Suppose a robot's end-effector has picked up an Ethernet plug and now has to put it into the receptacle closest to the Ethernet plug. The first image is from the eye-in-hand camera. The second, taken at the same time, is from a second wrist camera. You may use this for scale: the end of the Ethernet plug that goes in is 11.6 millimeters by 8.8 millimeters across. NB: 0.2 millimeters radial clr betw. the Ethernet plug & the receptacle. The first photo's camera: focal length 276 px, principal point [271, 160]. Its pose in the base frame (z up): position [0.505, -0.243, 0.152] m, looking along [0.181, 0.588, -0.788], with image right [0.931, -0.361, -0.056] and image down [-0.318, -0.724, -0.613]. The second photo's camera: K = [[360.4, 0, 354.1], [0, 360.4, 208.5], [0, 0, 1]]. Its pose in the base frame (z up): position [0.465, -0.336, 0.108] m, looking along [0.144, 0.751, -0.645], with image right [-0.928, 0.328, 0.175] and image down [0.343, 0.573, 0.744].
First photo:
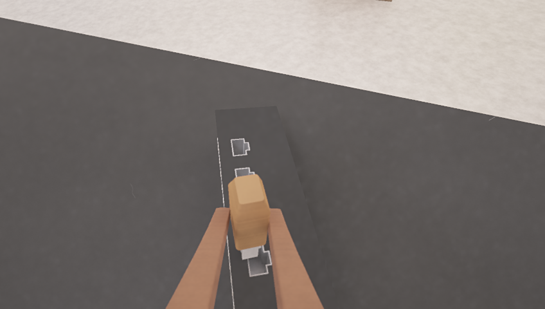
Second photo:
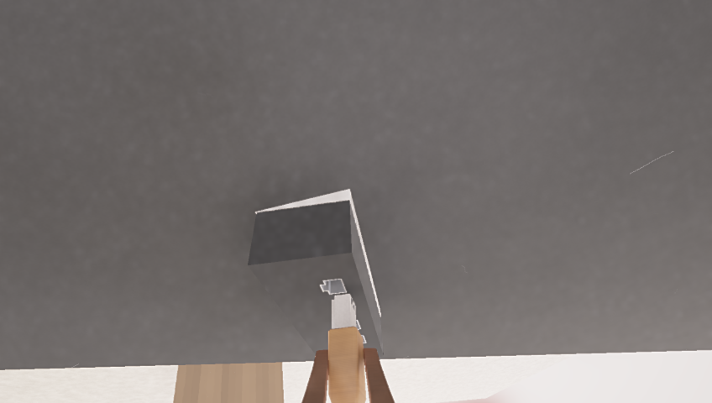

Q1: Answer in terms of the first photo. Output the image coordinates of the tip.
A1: [247, 245]
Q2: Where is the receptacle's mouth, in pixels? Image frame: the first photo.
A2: [256, 259]
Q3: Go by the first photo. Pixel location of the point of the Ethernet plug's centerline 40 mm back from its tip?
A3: [248, 196]
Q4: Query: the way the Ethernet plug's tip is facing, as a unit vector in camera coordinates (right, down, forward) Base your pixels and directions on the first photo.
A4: [-0.08, 0.63, 0.77]
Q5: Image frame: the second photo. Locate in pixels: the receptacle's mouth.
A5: [335, 286]
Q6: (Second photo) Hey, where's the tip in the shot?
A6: [345, 300]
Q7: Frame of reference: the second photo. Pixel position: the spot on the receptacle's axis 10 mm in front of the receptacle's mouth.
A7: [335, 308]
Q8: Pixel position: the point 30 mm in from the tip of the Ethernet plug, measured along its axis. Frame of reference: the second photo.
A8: [347, 372]
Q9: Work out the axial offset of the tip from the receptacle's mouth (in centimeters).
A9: 0.41 cm
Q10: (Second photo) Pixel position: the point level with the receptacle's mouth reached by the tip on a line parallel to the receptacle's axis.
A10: [345, 291]
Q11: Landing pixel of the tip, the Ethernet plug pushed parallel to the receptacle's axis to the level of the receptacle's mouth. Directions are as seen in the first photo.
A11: [247, 248]
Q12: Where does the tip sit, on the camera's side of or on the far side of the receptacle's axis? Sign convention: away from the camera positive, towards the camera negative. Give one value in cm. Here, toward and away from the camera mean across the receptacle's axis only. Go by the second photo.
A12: 0.49
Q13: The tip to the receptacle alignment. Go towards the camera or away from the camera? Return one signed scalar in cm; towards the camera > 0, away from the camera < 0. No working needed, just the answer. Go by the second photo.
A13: 0.49
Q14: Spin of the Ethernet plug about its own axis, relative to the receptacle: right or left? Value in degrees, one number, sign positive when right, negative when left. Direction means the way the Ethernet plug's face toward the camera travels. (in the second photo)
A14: -3
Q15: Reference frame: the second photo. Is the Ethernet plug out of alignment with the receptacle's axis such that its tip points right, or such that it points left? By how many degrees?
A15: 0°
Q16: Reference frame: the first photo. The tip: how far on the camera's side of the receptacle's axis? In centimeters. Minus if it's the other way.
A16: -0.48
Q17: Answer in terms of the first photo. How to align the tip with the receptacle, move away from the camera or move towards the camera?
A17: Towards
